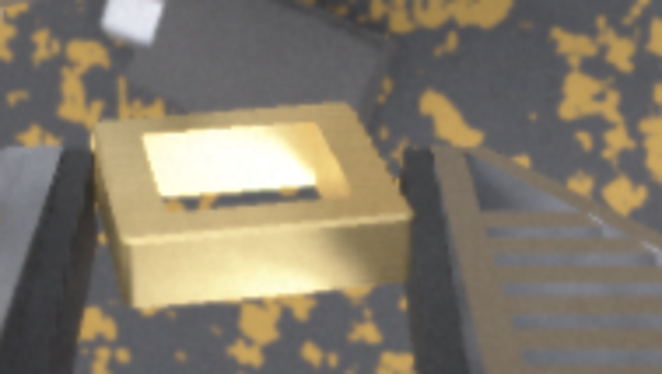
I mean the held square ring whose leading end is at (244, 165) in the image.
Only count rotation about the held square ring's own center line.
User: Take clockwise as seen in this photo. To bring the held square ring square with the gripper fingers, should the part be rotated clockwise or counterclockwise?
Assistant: clockwise
